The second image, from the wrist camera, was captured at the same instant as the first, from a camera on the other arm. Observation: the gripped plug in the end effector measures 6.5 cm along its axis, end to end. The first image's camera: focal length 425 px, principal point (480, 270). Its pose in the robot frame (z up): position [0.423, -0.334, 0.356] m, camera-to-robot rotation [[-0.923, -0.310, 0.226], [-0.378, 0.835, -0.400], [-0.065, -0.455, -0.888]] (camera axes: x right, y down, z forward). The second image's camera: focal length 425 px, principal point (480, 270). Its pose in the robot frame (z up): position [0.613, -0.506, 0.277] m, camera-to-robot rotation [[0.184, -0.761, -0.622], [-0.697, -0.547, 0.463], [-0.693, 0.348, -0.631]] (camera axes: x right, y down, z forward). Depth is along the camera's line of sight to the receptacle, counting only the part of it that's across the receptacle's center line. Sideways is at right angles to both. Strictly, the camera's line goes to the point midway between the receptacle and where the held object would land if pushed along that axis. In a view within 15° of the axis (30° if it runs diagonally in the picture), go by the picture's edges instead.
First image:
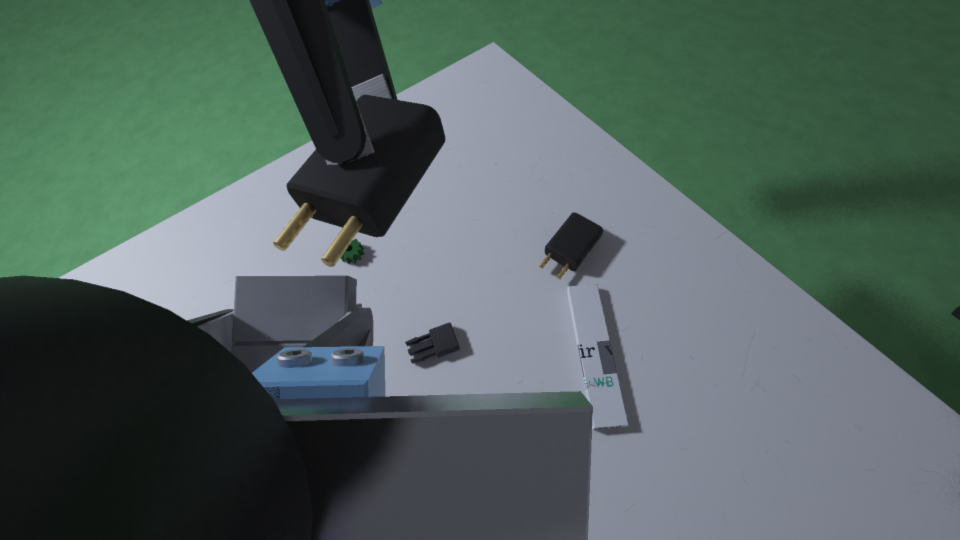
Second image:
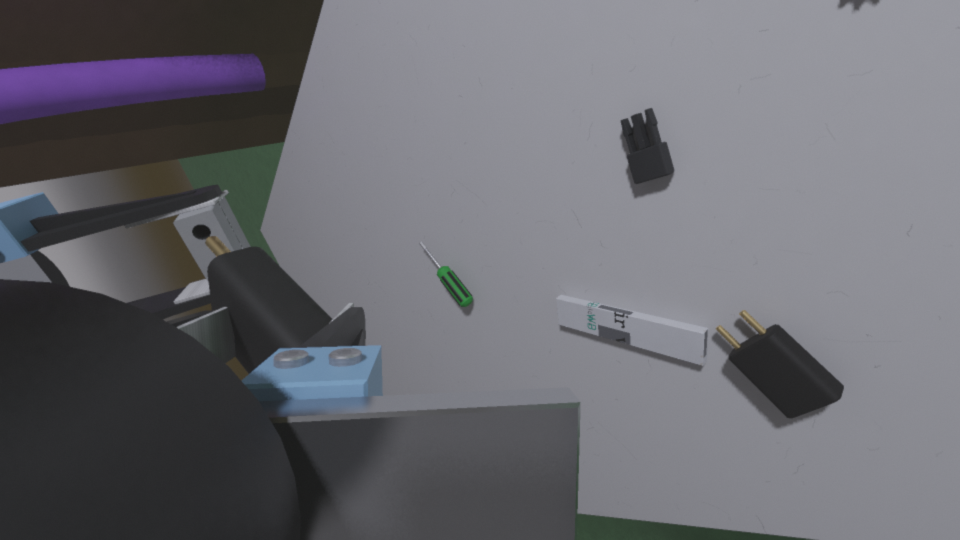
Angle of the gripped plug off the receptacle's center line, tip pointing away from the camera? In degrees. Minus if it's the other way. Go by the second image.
-9
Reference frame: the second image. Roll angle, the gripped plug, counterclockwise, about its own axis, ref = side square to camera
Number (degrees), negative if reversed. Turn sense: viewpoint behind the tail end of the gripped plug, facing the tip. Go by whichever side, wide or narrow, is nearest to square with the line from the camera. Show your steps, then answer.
Across its tip, its midline runs from (207, 264) to (220, 261)
Square to the camera, that would run from (208, 266) to (219, 259)
So it's rolled about 25° clockwise
So: -25
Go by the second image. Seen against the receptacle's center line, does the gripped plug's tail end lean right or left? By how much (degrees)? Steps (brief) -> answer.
Tip at (213, 262)
30 mm back along its center line: (257, 311)
If it were straight, that would be at (203, 295)
The difference has a component of 57.2 px right
At about 3.66 px/mm, that's 57.2 / 3.66 = 15.6 mm
Its tail end leans asin(15.6 / 30) = 31° that way, so its tip points left
So: Right, 31°
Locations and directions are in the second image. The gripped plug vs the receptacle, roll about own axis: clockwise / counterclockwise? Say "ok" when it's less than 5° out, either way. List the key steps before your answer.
Across its tip, its midline runs from (207, 264) to (220, 261)
Matched to the receptacle, that would run from (207, 265) to (219, 259)
So it's rolled about 18° clockwise
So: Clockwise
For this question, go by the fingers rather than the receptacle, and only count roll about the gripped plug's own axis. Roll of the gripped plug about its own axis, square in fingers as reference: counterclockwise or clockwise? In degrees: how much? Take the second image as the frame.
Clockwise, 17°
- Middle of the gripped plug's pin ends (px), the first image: (302, 255)
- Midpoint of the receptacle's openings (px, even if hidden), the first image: (299, 277)
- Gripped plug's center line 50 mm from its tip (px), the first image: (383, 145)
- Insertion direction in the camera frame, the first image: [0.01, 0.99, -0.11]
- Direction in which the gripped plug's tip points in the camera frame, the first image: [-0.40, 0.80, -0.45]
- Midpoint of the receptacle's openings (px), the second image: (214, 255)
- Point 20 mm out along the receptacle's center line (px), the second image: (208, 274)
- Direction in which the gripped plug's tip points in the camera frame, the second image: [-0.73, -0.54, 0.42]
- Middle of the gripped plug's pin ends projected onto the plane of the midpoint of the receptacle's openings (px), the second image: (215, 256)
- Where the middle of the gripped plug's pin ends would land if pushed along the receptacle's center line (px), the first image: (301, 277)
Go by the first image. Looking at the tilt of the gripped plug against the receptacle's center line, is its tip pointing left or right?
Left
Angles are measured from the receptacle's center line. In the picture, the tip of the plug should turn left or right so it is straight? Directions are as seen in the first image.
right
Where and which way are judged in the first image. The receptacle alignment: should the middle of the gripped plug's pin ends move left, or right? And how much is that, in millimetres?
Left, 0.5 mm
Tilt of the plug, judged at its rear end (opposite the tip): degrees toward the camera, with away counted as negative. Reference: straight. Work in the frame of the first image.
-11°
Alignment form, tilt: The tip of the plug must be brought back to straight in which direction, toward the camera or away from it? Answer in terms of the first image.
The tip must be brought back 11° away from the camera.
